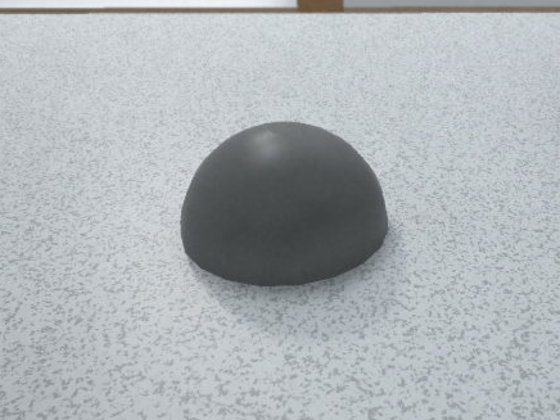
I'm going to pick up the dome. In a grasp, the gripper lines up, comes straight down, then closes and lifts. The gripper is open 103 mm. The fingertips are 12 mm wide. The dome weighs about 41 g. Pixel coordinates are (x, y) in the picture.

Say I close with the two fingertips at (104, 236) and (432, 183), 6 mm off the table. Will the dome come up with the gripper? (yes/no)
yes
